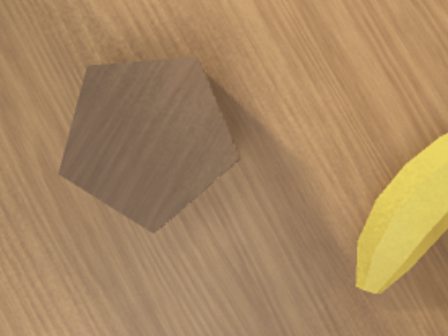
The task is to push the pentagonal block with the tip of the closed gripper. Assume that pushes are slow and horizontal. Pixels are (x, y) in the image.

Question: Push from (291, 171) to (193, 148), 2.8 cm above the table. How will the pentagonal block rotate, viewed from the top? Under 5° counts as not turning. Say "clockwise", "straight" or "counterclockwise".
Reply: straight
